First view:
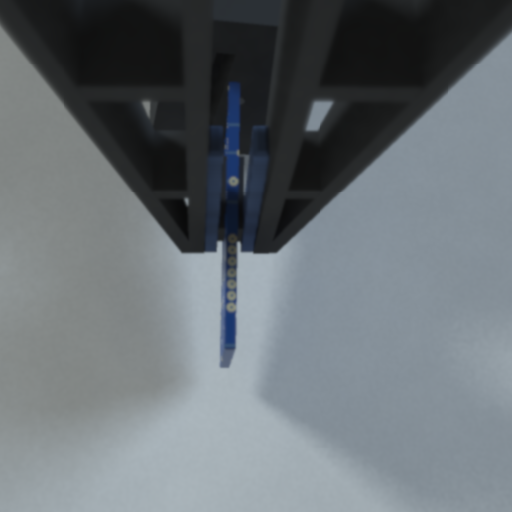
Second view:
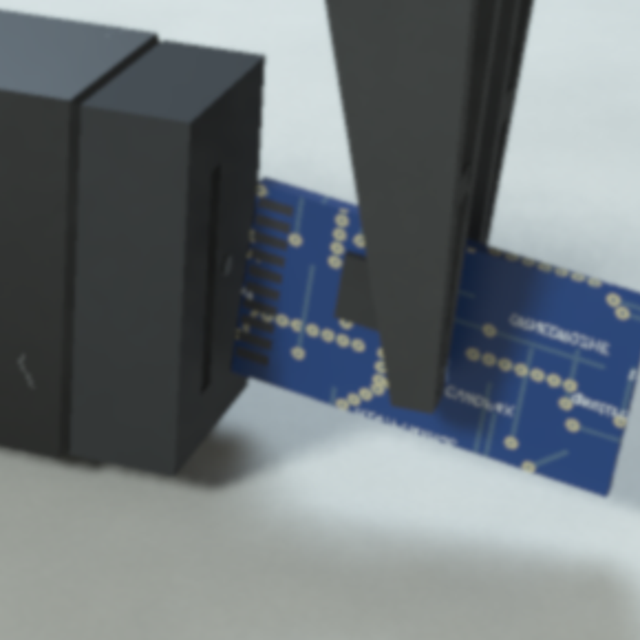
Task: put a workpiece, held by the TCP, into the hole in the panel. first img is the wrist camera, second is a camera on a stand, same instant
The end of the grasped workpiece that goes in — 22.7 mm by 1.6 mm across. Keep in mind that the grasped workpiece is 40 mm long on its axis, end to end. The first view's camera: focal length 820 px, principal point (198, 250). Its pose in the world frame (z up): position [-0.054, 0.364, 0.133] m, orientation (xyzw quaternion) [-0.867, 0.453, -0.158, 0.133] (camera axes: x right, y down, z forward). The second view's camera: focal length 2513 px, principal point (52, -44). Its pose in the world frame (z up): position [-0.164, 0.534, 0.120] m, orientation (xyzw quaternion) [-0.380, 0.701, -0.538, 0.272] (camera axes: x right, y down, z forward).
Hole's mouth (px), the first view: (212, 97)
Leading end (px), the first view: (231, 113)
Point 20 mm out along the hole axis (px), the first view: (213, 209)
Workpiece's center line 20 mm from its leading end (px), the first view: (229, 233)
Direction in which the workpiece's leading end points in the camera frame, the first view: [0.03, -0.97, 0.25]
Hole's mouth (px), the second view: (210, 279)
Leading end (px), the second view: (245, 275)
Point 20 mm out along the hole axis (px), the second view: (405, 315)
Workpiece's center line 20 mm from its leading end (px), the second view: (436, 336)
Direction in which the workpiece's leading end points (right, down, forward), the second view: [-0.91, -0.26, 0.33]
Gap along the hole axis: 3 mm
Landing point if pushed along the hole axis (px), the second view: (220, 270)
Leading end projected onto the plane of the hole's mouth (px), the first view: (231, 99)
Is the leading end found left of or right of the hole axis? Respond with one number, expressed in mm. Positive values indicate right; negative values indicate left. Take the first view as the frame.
3
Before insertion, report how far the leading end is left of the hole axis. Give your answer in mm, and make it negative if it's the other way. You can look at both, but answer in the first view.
-3
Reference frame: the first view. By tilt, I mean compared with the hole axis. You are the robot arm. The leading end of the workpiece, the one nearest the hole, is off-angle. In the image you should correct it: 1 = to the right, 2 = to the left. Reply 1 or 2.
2
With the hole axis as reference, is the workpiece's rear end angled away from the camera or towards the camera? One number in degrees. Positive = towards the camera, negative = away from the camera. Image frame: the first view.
-8
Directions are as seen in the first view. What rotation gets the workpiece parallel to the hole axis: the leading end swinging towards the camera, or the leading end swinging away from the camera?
Away
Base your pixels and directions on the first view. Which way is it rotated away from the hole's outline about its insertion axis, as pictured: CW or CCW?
CCW
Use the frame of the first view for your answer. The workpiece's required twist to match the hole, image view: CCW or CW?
CW
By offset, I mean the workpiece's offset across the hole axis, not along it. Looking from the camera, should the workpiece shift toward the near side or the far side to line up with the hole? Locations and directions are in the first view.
Near side
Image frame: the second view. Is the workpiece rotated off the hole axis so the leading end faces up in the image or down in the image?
Up
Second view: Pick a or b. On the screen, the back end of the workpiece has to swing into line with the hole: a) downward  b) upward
b
